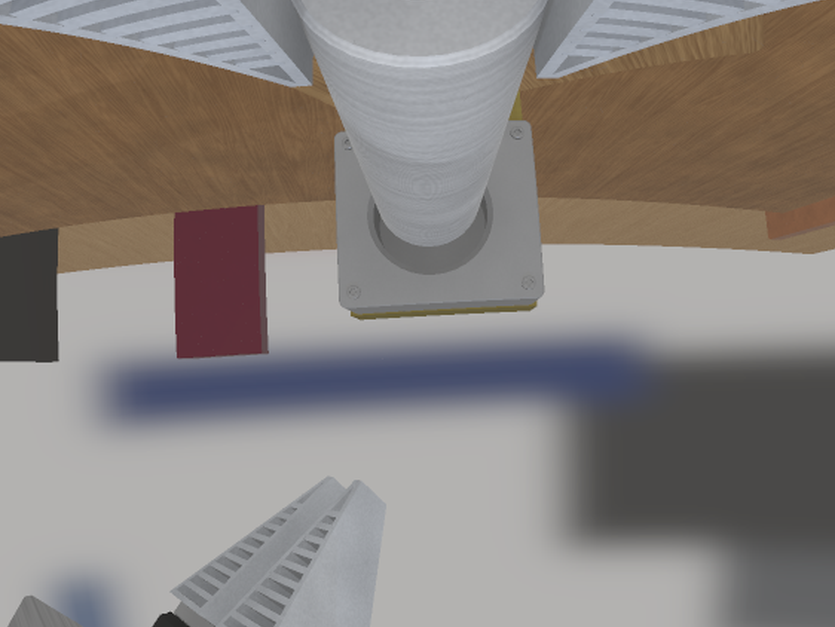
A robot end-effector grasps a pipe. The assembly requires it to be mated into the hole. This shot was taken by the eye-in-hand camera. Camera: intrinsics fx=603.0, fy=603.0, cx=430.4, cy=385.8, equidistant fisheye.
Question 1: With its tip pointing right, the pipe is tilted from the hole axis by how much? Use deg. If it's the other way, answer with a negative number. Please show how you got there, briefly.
Tip at (428, 196)
50 mm back along its center line: (426, 151)
If it were straight, that would be at (419, 147)
The difference has a component of 7.7 px right
At about 3.77 px/mm, that's 7.7 / 3.77 = 2.0 mm
Its back end leans asin(2.0 / 50) = 2° that way, so its tip points left
=> -2
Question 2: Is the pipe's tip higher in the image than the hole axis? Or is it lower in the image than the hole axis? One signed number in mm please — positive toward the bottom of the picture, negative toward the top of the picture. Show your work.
Tip at (428, 196), hole at (429, 212)
Gap along the axis ≈ 7.0 mm
Pushed straight in, it lands at (429, 201)
Its miss has a component of 11.1 px toward the top of the picture
Scale that way ≈ 2.68 px/mm
Offset = 11.1 / 2.68 = 4.1 mm
=> -4.1
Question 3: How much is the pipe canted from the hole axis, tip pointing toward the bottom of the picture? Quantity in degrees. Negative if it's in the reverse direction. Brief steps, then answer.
Tip at (428, 196)
50 mm back along its center line: (426, 151)
If it were straight, that would be at (419, 147)
The difference has a component of 4.2 px toward the bottom of the picture
At about 3.46 px/mm, that's 4.2 / 3.46 = 1.2 mm
Its back end leans asin(1.2 / 50) = 1° that way, so its tip points toward the top of the picture
=> -1
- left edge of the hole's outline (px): (372, 213)
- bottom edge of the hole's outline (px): (429, 269)
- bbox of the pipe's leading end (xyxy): [377, 148, 479, 246]
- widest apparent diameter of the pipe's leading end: 103 px
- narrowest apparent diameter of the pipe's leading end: 97 px
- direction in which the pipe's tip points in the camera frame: [0.00, -0.07, 1.00]
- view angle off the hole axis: 14°
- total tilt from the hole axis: 3°
